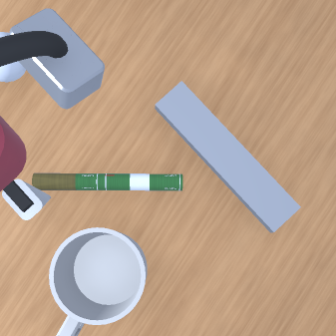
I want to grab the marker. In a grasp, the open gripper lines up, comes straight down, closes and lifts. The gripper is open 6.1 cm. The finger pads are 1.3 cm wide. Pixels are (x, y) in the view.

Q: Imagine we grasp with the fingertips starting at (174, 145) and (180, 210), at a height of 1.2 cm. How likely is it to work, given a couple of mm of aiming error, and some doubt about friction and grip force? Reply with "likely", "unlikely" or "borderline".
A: borderline
